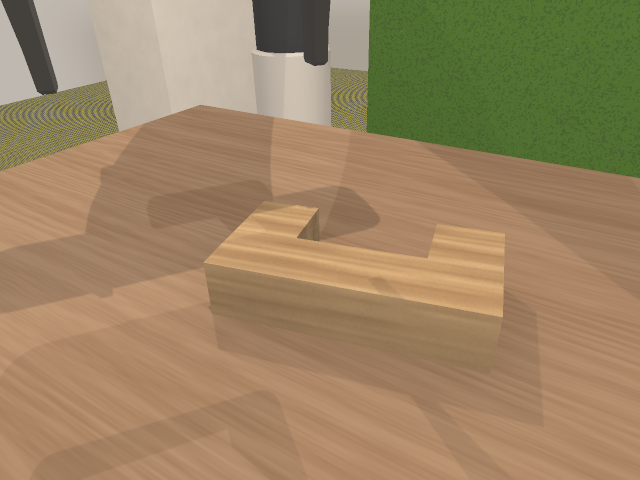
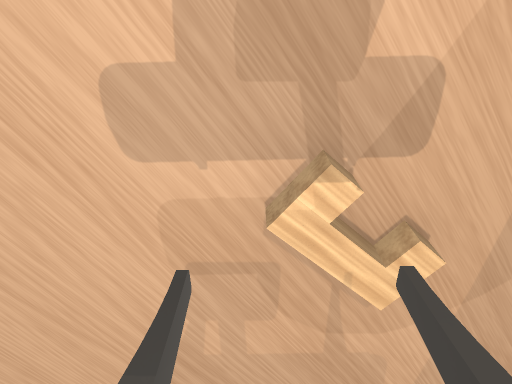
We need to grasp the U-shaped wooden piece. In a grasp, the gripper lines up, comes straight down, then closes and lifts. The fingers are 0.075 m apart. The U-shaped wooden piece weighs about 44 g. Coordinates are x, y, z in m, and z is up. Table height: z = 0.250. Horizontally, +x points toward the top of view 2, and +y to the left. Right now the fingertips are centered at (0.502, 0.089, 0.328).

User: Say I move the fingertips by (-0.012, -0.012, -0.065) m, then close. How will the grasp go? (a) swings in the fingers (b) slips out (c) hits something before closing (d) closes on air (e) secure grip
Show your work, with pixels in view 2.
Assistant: Open fingertips: (234, 216) and (369, 213)
Their height above the table: 0.013 m
Way in: clear.
The fingers overlap it by 0.009 m from their tips.
Width at the pads: 0.038 m
Once gripped, the pads press on it about 20° from head-on.
Weight: about 44 g
Center of mass: (348, 239), 0.033 m horizontally from the middle of where it's gripped
The pads can hold that.
Answer: e

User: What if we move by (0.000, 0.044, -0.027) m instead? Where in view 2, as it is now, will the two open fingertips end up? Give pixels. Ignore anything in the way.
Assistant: (100, 236) and (272, 233)

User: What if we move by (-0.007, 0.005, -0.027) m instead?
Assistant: (191, 249) and (360, 246)

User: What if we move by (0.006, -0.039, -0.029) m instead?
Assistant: (290, 223) and (464, 220)

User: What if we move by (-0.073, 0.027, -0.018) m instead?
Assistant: (156, 365) and (302, 363)
